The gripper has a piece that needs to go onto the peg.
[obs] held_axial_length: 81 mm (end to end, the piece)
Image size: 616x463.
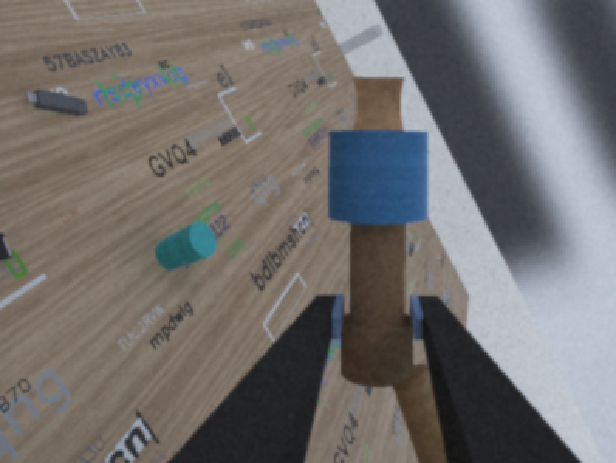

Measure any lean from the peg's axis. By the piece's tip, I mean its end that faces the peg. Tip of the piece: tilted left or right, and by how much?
Left by 19°
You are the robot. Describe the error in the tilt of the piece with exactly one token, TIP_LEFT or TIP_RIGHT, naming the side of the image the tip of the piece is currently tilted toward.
TIP_LEFT
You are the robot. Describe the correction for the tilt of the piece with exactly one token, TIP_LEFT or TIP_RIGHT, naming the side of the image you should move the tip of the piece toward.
TIP_RIGHT
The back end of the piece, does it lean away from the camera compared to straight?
No
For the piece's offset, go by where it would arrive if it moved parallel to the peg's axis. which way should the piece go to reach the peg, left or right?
right
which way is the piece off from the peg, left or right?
left
